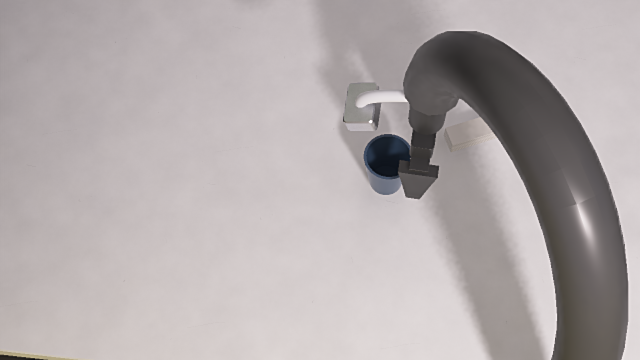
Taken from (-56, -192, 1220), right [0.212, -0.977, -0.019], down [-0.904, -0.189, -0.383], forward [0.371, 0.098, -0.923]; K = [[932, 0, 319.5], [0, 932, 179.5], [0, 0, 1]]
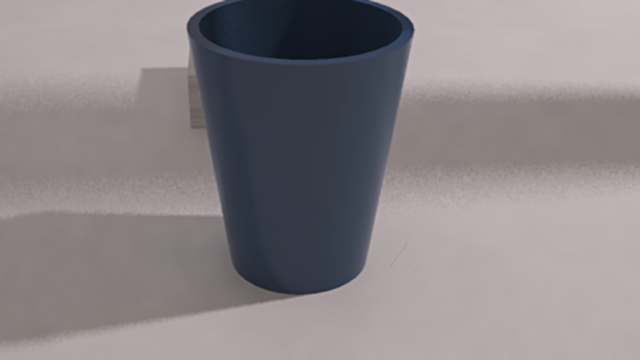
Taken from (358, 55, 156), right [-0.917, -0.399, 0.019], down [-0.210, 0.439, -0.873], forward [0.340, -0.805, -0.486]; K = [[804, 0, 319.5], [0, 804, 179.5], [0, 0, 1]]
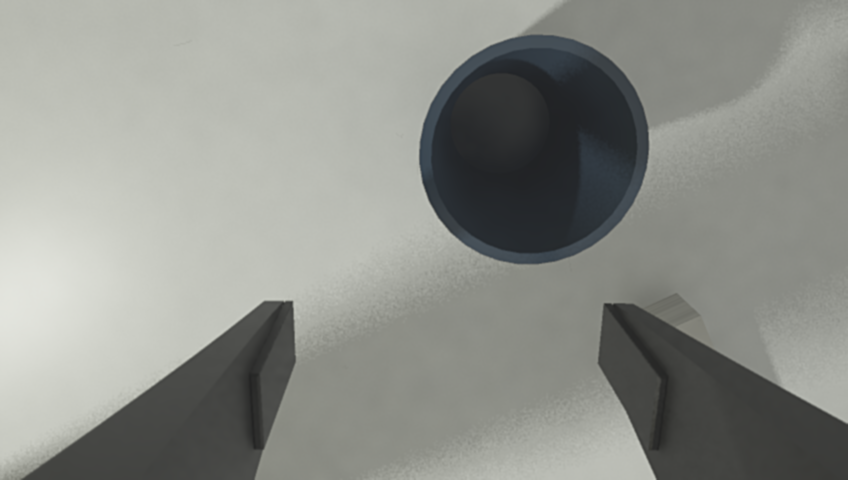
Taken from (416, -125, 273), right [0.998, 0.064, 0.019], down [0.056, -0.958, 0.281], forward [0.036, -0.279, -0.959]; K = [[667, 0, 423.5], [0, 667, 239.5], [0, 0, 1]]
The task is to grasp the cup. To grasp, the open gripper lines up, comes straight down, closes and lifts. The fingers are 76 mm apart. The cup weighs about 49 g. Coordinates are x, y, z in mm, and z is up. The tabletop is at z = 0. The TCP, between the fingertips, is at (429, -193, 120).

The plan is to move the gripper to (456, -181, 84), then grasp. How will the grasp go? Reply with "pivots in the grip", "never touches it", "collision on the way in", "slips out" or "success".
never touches it

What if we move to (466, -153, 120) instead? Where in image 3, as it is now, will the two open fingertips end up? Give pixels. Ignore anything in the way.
(454, 181) and (776, 185)

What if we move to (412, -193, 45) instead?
(282, 241) and (496, 244)
